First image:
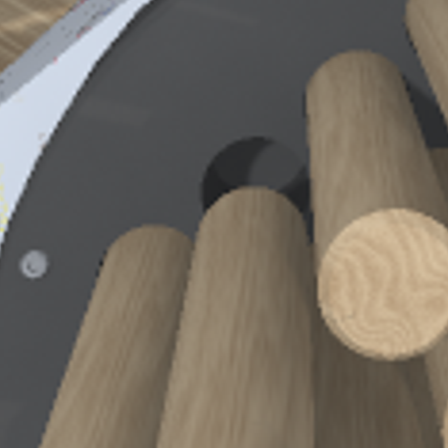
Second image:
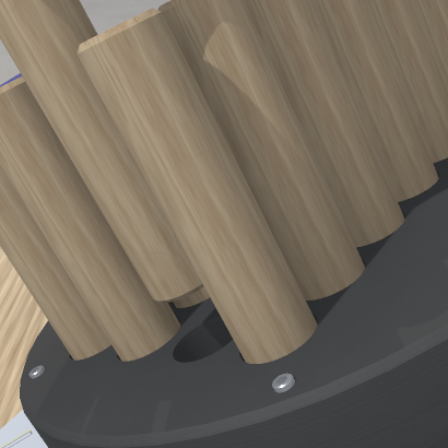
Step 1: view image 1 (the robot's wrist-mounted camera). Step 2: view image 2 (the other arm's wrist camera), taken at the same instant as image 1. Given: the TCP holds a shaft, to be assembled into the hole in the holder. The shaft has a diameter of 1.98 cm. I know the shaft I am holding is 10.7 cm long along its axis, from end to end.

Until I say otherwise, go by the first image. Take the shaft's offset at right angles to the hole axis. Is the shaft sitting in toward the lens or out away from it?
out

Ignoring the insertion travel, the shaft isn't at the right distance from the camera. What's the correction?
Bring it closer to the camera.

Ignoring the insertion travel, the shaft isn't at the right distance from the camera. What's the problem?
It's too far from the camera.
